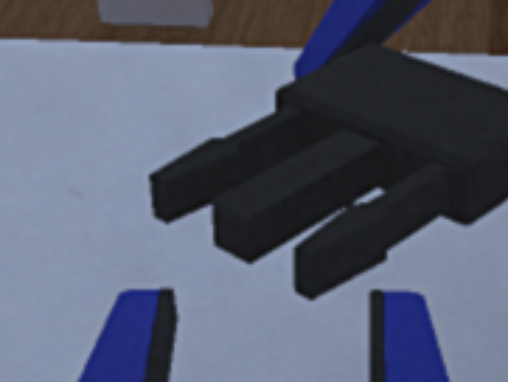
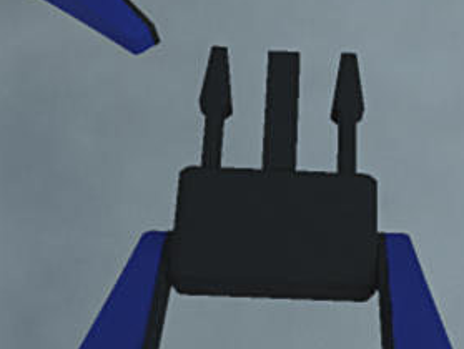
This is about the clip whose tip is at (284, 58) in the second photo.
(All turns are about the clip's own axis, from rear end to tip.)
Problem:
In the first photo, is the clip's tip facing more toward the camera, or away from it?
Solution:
toward

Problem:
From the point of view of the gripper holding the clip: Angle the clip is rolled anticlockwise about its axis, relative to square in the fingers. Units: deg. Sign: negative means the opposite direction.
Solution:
-4

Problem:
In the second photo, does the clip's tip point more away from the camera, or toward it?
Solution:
away

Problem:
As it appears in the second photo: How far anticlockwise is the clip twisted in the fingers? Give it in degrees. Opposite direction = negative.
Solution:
-4
